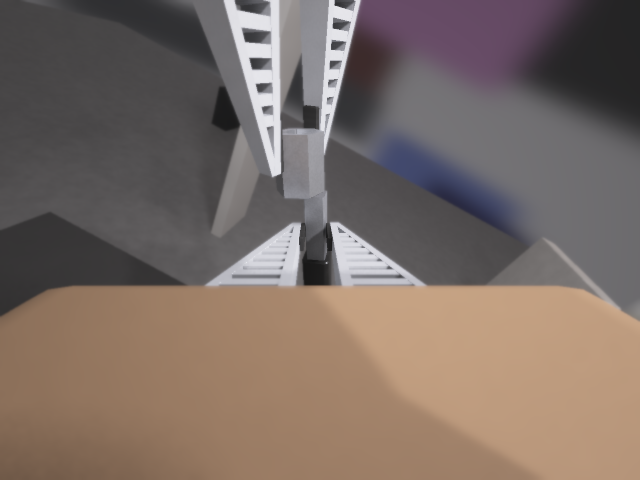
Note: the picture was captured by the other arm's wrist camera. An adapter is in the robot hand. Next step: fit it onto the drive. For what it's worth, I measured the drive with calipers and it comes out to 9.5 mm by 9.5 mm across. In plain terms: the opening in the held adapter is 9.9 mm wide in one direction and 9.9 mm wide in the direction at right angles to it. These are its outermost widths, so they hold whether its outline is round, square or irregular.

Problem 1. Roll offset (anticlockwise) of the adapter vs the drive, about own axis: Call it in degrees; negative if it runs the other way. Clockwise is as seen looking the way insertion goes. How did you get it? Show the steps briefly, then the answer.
Across its leading end, its midline runs from (284, 187) to (317, 195)
Matched to the drive, that would run from (280, 190) to (320, 192)
So it's rolled about 25° clockwise
Answer: -25
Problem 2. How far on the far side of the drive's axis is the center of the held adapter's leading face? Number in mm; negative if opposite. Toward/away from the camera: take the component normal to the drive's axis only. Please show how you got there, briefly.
Leading end at (300, 191), drive at (315, 193)
Gap along the axis ≈ 6.5 mm
Pushed straight on, it lands at (301, 206)
Its miss has a component of 11.9 px nearer to the camera
Scale that way ≈ 0.83 px/mm
Offset = 11.9 / 0.83 = 14.3 mm
Answer: -14.3
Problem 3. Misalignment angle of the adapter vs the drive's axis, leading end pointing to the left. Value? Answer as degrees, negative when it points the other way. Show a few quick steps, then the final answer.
Leading end at (300, 191)
20 mm back along its center line: (297, 140)
If it were straight, that would be at (297, 140)
The difference has a component of 0.2 px to the right
At about 2.7 px/mm, that's 0.2 / 2.7 = 0.1 mm
Its tail end leans asin(0.1 / 20) = 0° that way
Answer: 0
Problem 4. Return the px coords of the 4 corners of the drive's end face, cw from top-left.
(307, 189), (327, 190), (323, 197), (303, 196)
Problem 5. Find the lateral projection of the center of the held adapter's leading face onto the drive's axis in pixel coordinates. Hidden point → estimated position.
(315, 180)
